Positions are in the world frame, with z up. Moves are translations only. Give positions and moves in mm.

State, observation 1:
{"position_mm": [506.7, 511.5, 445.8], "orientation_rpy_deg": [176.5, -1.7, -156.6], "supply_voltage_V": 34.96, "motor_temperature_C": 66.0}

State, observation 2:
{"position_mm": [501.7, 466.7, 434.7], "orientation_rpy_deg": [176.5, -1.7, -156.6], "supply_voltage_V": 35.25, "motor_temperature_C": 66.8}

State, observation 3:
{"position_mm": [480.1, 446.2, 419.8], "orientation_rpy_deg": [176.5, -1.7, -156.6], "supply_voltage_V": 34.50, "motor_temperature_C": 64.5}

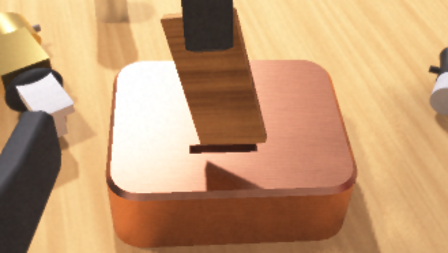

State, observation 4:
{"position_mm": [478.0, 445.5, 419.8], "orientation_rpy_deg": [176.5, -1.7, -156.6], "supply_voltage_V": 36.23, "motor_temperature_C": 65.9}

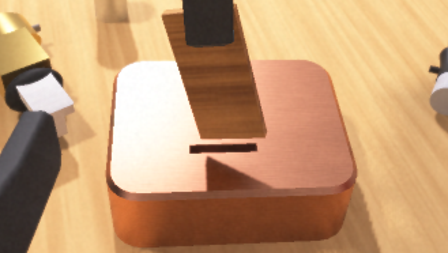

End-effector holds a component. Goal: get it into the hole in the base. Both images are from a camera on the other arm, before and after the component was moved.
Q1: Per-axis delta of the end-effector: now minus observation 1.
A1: [-28.7, -66.0, -26.0]
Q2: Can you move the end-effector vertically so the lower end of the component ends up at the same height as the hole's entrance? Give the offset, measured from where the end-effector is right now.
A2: [0.0, 0.0, -7.2]
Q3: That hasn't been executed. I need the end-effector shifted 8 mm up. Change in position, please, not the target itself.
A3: [0.0, 0.0, 8.0]
